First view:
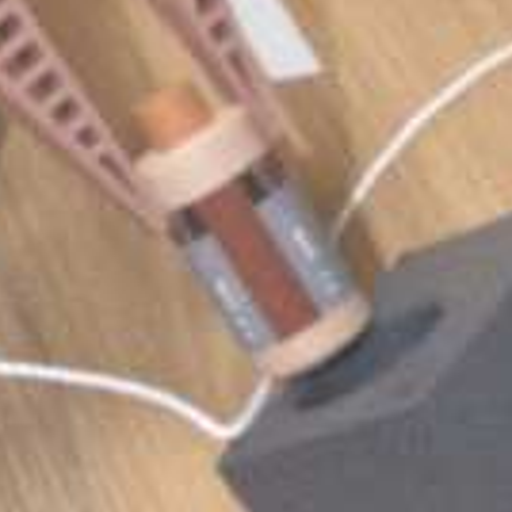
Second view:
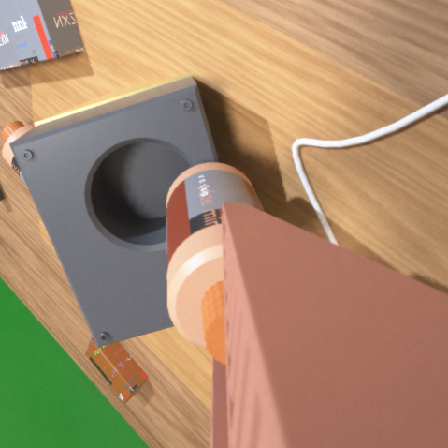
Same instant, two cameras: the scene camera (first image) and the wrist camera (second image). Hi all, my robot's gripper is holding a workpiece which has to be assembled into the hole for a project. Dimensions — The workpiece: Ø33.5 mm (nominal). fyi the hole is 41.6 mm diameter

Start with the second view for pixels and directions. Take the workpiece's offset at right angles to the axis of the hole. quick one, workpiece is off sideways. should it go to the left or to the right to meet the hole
to the left
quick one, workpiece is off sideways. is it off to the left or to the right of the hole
to the right
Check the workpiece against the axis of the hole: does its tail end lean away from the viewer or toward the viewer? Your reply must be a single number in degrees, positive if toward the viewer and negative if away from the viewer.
-4
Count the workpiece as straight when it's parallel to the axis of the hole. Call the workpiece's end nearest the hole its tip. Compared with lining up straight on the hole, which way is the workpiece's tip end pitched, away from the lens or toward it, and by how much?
Toward the lens, 4°
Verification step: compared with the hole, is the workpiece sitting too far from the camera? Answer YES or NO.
YES
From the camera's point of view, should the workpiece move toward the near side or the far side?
Toward the near side.
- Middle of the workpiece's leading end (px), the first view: (319, 349)
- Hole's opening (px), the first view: (365, 353)
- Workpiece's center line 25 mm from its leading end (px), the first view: (266, 264)
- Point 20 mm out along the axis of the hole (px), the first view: (316, 286)
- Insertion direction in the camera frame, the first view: [0.59, 0.81, 0.04]
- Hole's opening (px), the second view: (144, 197)
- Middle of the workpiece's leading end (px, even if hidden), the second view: (210, 202)
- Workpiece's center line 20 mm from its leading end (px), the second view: (216, 227)
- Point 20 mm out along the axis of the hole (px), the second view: (142, 216)
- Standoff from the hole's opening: 1 mm
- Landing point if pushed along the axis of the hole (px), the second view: (210, 201)
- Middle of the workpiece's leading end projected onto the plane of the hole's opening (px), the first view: (322, 353)
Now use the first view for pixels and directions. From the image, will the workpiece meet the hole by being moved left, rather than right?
No
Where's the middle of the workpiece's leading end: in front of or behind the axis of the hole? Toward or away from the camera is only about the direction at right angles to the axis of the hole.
Behind
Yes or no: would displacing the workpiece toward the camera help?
Yes
